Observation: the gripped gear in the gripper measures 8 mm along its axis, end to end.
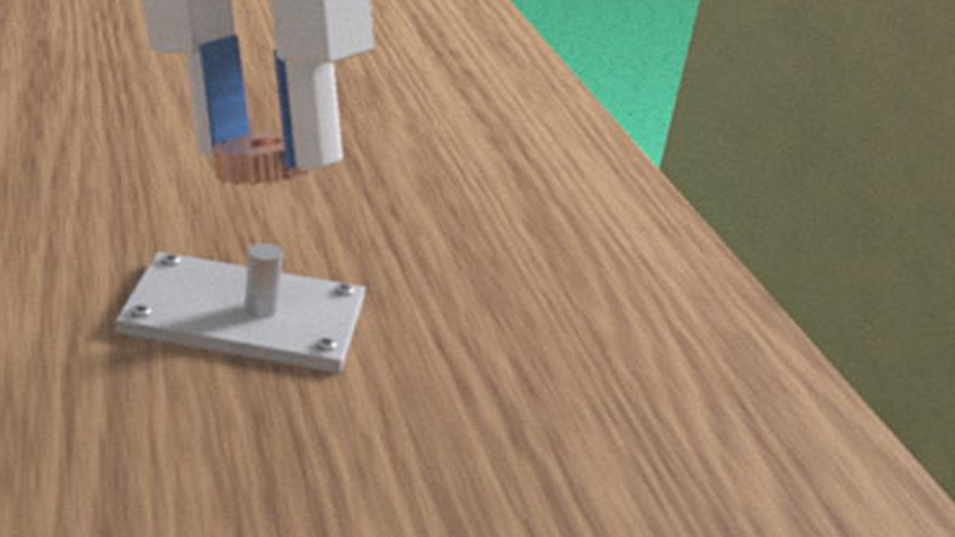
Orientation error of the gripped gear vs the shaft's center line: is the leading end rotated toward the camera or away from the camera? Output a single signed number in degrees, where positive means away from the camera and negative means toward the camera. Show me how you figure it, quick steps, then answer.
Leading end at (266, 171)
10 mm back along its center line: (262, 135)
If it were straight, that would be at (269, 137)
The difference has a component of 2.6 px away from the camera
At about 1.49 px/mm, that's 2.6 / 1.49 = 1.7 mm
Its top leans asin(1.7 / 10) = 10° that way, so its leading end points toward the camera
Answer: -10

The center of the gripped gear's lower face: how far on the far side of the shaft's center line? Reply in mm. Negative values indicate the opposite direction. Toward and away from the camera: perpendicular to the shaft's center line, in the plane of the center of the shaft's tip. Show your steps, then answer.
Leading end at (266, 171), shaft at (265, 251)
Gap along the axis ≈ 25.3 mm
Pushed straight on, it lands at (259, 253)
Its miss has a component of 2.4 px toward the camera
Scale that way ≈ 1.68 px/mm
Offset = 2.4 / 1.68 = 1.4 mm
Answer: -1.4

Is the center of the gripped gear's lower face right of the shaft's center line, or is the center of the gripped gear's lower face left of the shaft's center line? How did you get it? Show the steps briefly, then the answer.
Leading end at (266, 171), shaft at (265, 251)
Gap along the axis ≈ 25.3 mm
Pushed straight on, it lands at (259, 253)
Its miss has a component of 6.1 px left
Scale that way ≈ 3.56 px/mm
Offset = 6.1 / 3.56 = 1.7 mm
Answer: Left

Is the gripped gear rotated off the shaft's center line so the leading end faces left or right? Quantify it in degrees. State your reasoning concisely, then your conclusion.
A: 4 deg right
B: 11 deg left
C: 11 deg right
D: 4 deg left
Leading end at (266, 171)
10 mm back along its center line: (262, 135)
If it were straight, that would be at (269, 137)
The difference has a component of 7.2 px left
At about 3.73 px/mm, that's 7.2 / 3.73 = 1.9 mm
Its top leans asin(1.9 / 10) = 11° that way, so its leading end points right
Answer: C

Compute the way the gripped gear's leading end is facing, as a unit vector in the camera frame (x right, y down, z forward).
[0.11, 0.94, 0.33]
